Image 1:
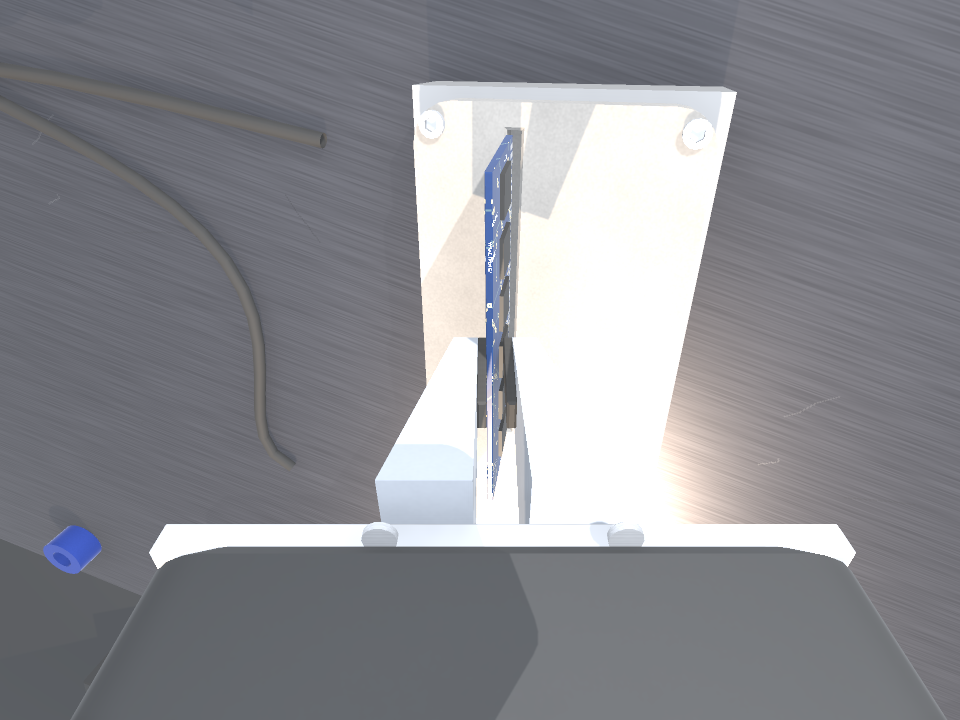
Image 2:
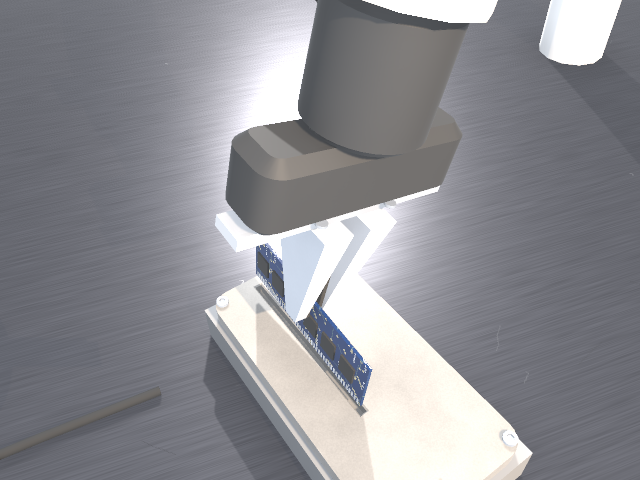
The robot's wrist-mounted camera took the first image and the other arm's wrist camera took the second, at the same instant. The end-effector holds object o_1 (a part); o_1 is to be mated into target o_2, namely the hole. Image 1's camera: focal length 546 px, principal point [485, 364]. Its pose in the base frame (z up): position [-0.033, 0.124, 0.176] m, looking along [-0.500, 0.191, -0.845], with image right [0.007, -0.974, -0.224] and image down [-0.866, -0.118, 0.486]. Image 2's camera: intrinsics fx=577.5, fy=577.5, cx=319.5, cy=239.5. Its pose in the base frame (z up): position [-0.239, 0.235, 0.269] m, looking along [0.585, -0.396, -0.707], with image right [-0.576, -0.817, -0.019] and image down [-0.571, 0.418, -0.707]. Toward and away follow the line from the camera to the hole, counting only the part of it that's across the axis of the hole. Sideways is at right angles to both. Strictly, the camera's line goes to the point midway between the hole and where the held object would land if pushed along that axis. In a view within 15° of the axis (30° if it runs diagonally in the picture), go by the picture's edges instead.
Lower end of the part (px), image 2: [304, 333]
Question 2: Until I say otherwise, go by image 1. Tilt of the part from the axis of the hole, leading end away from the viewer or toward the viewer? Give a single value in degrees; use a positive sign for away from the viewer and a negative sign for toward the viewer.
-3
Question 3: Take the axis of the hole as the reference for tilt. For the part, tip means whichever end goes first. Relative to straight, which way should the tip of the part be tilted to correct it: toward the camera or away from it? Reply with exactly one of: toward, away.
away
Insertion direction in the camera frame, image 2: [0.02, 0.71, 0.71]
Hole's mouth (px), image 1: [508, 301]
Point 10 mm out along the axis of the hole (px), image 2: [305, 331]
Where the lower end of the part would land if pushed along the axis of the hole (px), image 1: [510, 297]
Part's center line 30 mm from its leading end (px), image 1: [490, 366]
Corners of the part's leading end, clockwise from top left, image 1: [505, 144], [512, 145], [507, 422], [502, 421]
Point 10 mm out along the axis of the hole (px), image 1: [501, 316]
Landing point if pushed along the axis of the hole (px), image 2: [305, 340]
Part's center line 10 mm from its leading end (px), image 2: [306, 322]
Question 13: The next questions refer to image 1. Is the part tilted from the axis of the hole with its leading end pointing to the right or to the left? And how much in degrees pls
Left, 5 degrees
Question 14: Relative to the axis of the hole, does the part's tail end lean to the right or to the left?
Right
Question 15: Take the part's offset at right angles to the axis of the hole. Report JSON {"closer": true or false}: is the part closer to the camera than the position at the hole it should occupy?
{"closer": true}
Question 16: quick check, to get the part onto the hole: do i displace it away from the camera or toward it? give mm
away from the camera, 1.5 mm
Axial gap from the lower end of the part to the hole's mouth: 5.7 mm
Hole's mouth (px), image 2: [305, 343]
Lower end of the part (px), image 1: [506, 305]
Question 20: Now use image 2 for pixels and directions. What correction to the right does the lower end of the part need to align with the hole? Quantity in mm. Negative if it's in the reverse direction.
0.2
